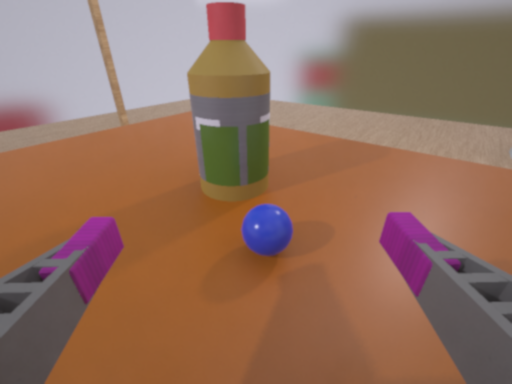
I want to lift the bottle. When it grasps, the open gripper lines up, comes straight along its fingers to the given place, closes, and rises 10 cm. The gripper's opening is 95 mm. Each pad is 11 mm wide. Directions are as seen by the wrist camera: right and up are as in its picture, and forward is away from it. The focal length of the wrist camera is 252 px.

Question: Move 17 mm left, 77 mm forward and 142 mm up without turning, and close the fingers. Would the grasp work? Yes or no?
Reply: No

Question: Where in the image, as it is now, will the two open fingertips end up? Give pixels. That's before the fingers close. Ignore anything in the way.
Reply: [157, 1] and [299, 0]

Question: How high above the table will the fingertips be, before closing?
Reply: 144 mm
